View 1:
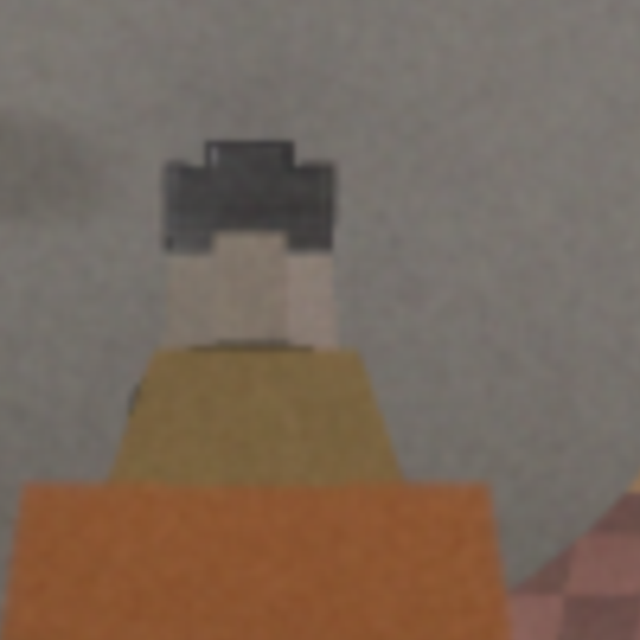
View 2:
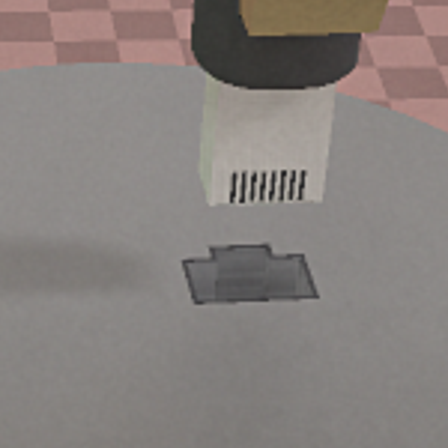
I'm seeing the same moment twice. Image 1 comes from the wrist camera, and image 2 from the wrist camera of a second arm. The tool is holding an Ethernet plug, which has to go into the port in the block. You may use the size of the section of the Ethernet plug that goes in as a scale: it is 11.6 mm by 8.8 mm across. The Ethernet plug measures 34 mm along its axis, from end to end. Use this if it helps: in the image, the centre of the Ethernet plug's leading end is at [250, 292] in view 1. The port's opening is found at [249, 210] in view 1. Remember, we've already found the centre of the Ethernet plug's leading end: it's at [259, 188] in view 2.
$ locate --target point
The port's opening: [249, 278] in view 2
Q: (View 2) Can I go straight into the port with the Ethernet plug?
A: Yes. It's lined up and straight, so push it straight in.
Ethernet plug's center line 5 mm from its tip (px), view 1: [250, 333]
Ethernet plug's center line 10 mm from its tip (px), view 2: [268, 101]
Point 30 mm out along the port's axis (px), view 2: [274, 18]
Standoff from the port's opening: 11.1 mm
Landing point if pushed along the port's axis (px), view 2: [250, 279]
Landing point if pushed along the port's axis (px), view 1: [250, 210]
